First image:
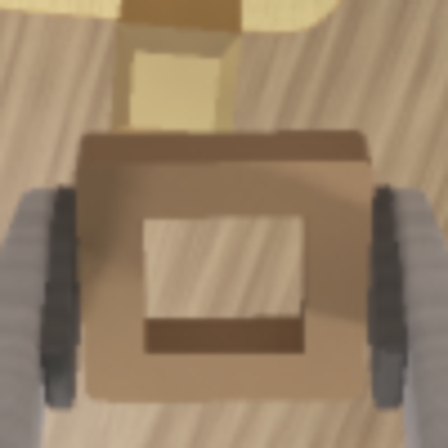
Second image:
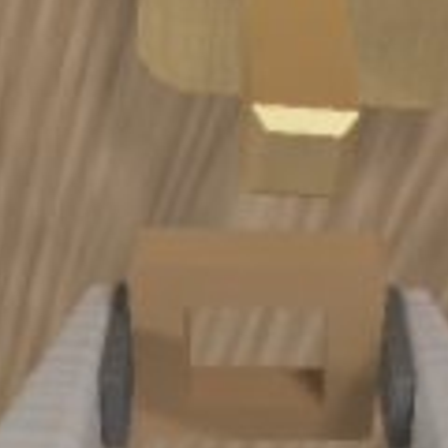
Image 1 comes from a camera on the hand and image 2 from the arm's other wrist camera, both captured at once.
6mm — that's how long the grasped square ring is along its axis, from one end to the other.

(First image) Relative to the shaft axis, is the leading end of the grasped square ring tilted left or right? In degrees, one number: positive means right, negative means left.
-1
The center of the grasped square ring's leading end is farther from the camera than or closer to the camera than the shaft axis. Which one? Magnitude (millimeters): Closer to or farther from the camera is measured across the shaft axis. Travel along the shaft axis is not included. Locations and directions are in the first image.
0.3 mm farther
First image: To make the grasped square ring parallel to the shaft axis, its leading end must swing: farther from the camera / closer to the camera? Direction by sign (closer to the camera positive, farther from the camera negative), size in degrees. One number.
+2
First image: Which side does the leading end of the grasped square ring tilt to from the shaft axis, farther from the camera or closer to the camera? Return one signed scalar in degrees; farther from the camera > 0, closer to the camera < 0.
+2
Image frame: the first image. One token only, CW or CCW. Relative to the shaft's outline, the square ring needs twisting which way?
CW
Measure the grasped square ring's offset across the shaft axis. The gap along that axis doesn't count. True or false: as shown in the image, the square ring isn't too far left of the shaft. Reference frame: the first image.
True
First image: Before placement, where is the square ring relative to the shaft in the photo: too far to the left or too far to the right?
It's too far to the right.
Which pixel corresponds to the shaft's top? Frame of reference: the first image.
(173, 92)
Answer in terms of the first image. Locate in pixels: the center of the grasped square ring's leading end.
(223, 252)
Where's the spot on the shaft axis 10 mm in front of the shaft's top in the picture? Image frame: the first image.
(169, 143)
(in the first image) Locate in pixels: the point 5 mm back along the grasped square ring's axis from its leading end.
(224, 284)
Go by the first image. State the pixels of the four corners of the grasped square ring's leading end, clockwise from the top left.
(78, 130), (368, 128), (357, 362), (89, 364)
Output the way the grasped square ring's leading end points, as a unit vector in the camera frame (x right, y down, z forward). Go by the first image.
[-0.01, -0.31, 0.95]
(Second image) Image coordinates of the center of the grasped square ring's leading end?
(257, 319)
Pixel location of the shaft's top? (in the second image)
(300, 163)
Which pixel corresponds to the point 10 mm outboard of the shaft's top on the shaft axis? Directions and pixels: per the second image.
(304, 216)
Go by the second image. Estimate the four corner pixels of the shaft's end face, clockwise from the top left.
(267, 130), (341, 135), (332, 195), (260, 190)
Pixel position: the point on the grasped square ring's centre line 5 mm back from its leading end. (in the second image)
(256, 355)
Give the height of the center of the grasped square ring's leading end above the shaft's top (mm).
27.6
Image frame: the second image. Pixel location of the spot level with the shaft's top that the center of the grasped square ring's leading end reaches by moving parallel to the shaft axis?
(254, 159)
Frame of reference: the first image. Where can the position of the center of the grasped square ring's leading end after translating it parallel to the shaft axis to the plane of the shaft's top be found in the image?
(227, 98)
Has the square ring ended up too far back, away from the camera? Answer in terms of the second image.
No
